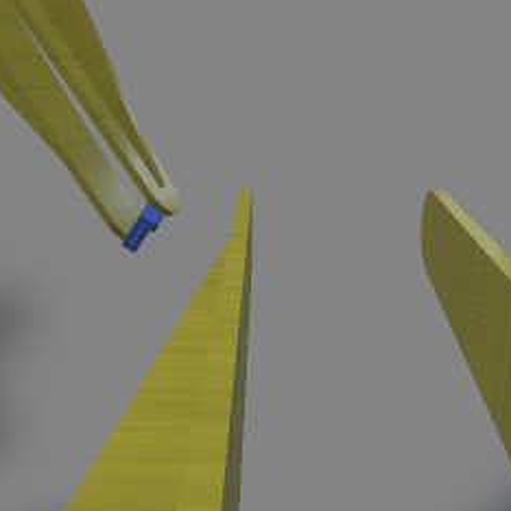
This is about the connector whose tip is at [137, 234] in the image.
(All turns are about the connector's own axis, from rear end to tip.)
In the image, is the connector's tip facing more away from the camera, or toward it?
Toward
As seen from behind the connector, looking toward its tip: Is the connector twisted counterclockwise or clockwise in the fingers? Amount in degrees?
Clockwise, 19.7°
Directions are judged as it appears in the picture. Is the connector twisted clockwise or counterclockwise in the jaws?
Counterclockwise
